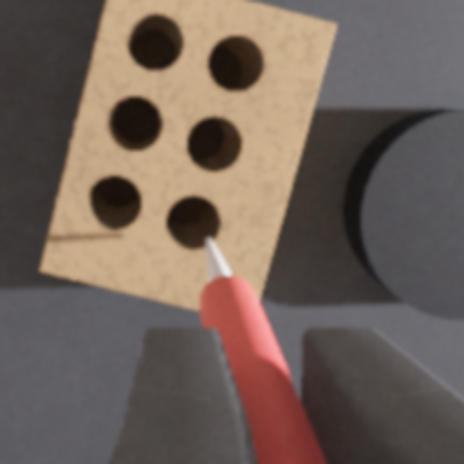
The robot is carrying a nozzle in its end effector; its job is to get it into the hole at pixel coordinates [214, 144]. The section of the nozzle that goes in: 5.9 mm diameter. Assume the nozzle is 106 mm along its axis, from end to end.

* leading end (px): (208, 240)
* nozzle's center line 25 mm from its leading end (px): (218, 272)
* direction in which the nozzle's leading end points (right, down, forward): [0.01, -0.20, 0.98]
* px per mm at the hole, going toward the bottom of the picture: 4.3

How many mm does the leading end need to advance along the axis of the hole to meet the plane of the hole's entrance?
Can't tell exactly from nearly end-on: roughly 0 to 15 mm. A look from the side would help.
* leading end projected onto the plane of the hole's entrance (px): (205, 234)
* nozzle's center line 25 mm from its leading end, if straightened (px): (219, 262)

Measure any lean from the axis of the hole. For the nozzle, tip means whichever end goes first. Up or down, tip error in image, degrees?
Up 4°

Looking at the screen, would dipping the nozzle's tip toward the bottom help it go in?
Yes

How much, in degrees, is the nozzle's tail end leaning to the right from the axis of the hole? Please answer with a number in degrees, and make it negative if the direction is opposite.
0

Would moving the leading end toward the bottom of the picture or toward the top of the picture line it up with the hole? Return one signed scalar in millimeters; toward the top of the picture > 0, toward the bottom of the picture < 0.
21.3

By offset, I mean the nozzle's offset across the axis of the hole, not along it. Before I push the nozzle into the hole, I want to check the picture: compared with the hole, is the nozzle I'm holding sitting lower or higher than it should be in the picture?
lower
